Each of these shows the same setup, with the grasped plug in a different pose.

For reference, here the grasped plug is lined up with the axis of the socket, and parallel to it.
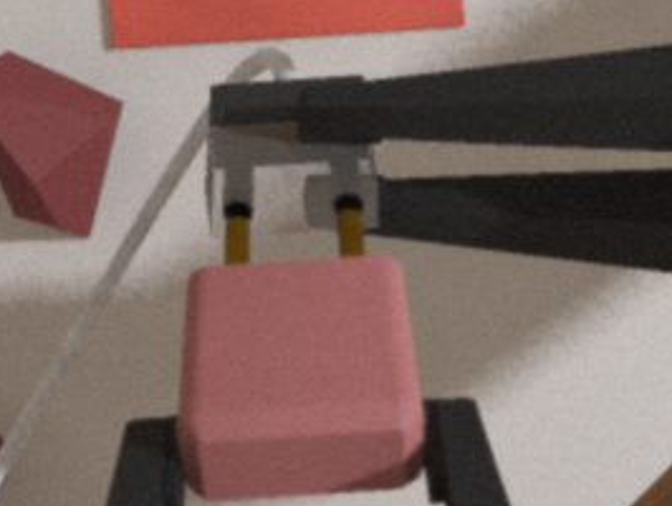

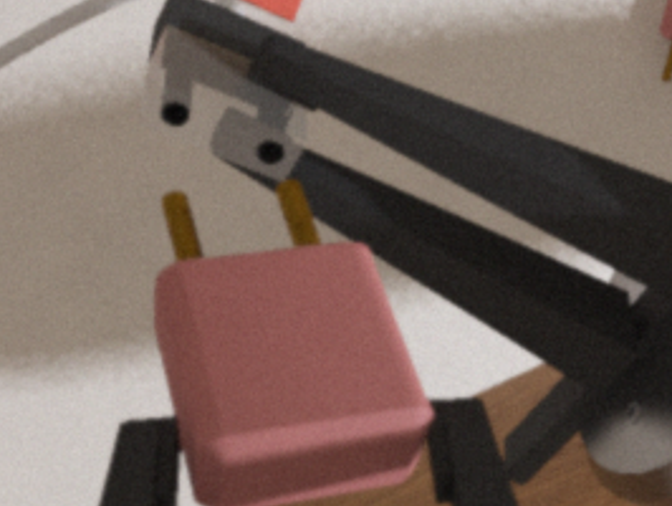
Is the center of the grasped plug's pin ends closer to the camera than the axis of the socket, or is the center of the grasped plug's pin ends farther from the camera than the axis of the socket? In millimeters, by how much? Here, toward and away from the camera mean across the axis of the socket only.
6.2 mm closer
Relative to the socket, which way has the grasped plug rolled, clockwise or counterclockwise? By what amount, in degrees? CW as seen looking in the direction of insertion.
21° counterclockwise
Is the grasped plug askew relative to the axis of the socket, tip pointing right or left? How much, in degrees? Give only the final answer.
15° left
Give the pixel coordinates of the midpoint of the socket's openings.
[223, 133]
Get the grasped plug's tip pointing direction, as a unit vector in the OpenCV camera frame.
[-0.26, -0.76, 0.59]

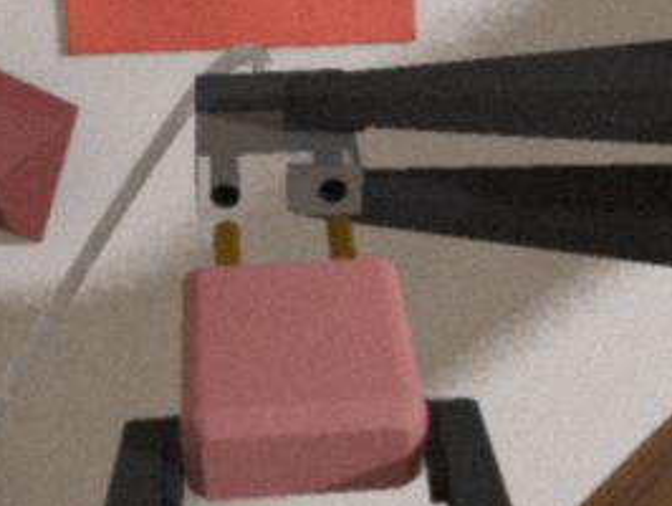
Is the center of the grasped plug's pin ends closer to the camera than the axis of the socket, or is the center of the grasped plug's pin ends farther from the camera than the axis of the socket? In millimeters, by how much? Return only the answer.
0.0 mm
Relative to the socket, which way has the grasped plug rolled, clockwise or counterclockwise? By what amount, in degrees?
0°
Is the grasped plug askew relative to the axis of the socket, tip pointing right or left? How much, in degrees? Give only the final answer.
0°
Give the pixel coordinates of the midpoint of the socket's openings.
[279, 193]
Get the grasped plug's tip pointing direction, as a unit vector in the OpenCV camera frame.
[-0.08, -0.65, 0.76]

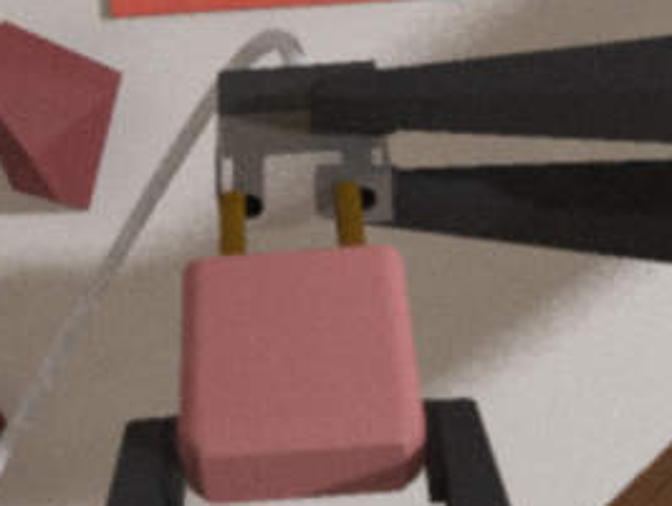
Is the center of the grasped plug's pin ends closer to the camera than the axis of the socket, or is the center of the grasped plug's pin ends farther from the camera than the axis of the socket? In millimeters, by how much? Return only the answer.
2.5 mm closer
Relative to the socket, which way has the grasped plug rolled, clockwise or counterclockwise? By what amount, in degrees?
0°
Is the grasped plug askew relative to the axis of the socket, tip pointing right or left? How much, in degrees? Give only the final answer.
0°
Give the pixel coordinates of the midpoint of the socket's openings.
[304, 203]
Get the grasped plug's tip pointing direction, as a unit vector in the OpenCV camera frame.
[-0.05, -0.76, 0.64]

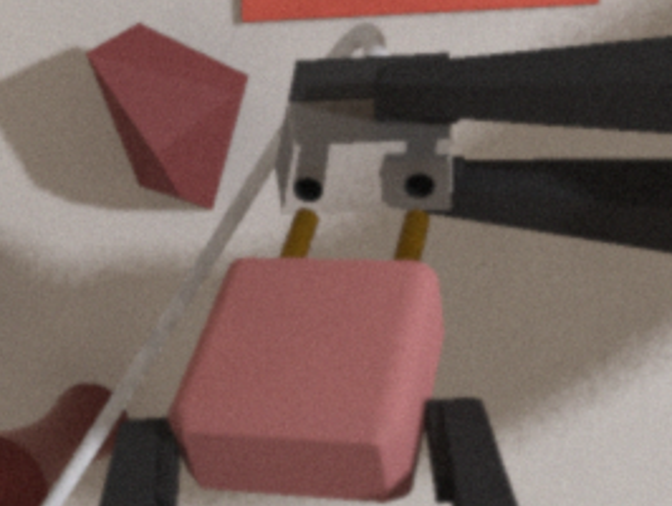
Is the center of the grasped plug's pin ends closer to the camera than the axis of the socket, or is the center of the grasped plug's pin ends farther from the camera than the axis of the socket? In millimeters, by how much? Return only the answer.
2.1 mm farther
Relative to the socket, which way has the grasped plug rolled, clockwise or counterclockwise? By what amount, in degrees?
3° counterclockwise
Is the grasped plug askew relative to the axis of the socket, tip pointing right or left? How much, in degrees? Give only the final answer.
7° right
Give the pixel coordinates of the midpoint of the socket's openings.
[363, 188]
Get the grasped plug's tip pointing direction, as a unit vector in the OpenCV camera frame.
[0.22, -0.68, 0.70]

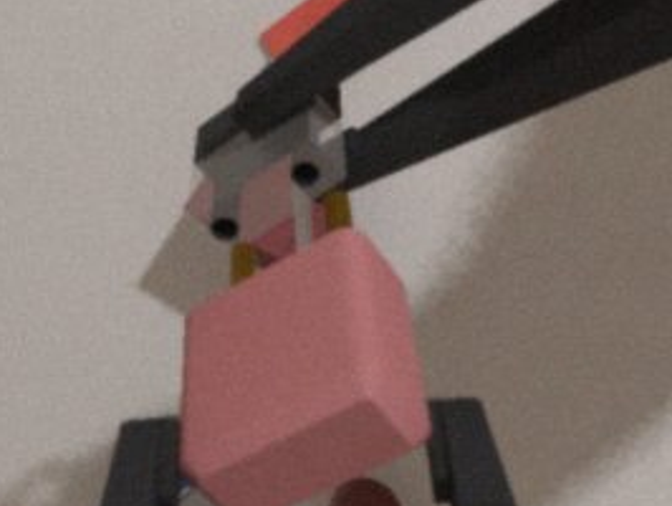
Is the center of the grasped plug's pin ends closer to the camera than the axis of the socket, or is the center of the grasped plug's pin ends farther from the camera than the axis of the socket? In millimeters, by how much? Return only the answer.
4.1 mm closer
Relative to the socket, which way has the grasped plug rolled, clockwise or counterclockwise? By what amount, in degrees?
6° clockwise
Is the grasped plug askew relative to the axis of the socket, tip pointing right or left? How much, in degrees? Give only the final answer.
2° left
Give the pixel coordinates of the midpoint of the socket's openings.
[264, 202]
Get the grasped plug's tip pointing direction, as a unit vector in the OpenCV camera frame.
[-0.05, -0.65, 0.76]

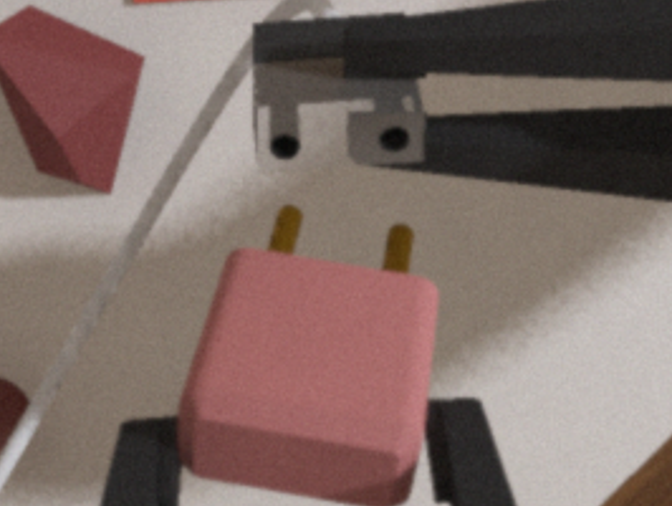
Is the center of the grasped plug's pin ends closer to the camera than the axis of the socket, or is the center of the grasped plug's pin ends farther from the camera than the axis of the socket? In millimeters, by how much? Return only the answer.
7.0 mm farther
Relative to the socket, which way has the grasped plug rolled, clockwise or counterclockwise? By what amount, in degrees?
9° clockwise
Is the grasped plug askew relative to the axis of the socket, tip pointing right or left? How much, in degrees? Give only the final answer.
11° right
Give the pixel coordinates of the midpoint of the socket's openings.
[339, 143]
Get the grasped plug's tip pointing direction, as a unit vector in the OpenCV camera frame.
[0.15, -0.66, 0.74]

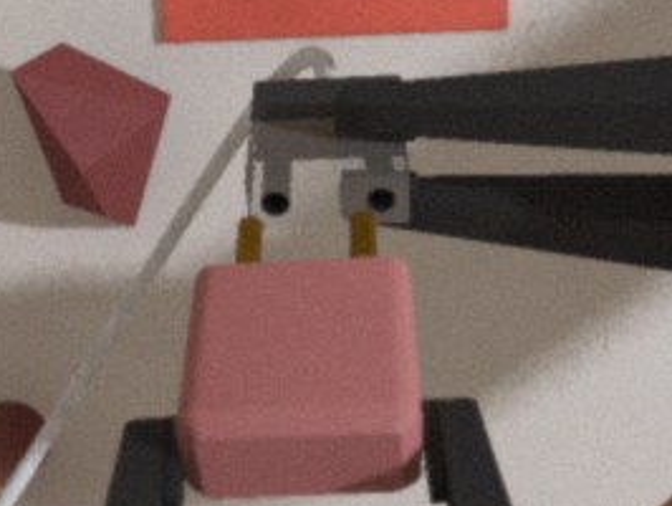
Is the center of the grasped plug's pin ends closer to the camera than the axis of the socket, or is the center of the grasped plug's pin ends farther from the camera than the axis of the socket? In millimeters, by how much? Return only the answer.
4.6 mm closer
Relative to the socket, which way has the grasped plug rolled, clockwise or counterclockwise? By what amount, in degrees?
1° counterclockwise
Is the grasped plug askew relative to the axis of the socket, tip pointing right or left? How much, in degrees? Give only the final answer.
0°
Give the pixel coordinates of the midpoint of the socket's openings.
[327, 202]
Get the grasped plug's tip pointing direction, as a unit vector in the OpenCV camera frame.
[0.01, -0.67, 0.75]
